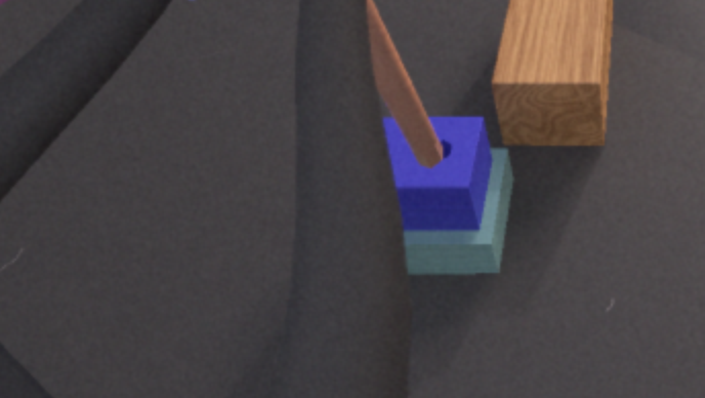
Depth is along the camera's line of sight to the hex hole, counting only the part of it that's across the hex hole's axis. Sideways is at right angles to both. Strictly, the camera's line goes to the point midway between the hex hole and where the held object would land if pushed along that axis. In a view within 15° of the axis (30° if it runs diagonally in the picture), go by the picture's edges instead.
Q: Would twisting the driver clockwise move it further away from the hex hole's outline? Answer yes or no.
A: No
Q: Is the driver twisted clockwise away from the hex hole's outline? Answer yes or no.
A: No
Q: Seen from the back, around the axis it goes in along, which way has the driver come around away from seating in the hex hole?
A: Counterclockwise
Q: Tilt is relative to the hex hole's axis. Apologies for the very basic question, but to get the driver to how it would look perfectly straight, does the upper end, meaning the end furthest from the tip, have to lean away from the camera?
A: Yes
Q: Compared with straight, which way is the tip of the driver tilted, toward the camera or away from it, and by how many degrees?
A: Away from the camera, 10°
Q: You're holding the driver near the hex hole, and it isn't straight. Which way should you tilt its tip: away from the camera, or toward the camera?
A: toward
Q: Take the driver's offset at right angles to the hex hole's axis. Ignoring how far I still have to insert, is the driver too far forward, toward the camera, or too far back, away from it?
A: It's too far forward.
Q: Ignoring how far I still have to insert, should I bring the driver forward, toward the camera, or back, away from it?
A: I should bring it back.
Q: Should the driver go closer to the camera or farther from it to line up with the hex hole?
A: Farther
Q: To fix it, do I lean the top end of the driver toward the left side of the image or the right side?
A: Right side
